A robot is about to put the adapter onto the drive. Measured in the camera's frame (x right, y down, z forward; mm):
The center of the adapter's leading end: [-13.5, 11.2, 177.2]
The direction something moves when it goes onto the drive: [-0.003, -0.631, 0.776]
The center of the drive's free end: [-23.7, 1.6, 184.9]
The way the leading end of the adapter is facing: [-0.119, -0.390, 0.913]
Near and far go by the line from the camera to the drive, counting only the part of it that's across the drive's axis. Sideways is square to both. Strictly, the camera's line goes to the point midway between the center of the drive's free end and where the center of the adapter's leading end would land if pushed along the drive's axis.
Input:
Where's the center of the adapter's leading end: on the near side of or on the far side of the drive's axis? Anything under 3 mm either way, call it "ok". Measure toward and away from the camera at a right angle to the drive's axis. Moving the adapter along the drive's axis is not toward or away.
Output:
ok
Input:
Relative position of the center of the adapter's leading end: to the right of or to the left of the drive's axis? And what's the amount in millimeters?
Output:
right, 10 mm
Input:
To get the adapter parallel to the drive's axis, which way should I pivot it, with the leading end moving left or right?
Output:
right
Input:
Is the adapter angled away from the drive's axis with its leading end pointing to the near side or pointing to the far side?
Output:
far side
